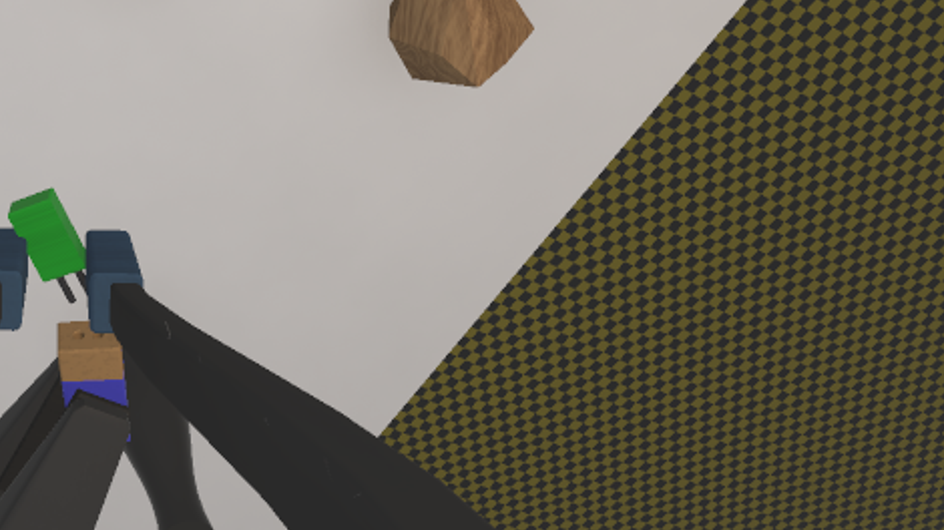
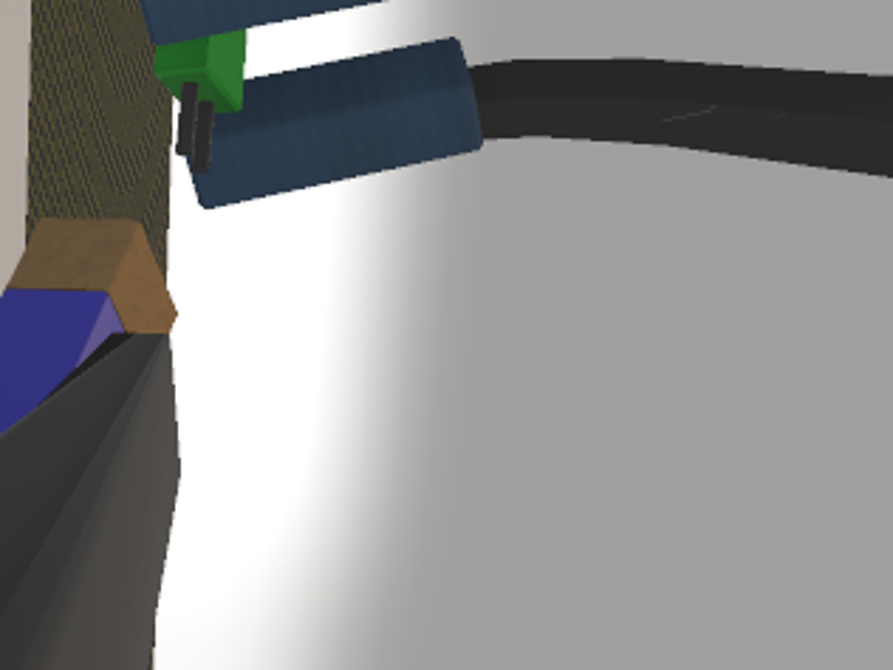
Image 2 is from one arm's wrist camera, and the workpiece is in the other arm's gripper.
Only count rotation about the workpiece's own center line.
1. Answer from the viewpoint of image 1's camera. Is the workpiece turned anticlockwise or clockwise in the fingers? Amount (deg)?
Clockwise, 5.4 degrees
